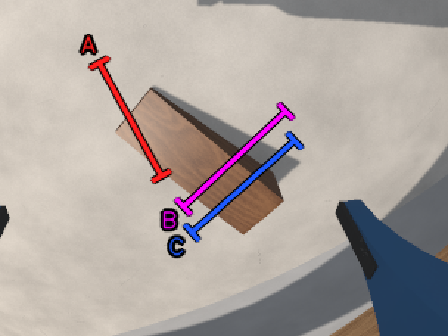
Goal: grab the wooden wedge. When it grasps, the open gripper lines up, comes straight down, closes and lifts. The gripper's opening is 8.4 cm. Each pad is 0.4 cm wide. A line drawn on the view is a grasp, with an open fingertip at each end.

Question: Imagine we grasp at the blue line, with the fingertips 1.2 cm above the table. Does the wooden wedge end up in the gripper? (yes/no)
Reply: yes
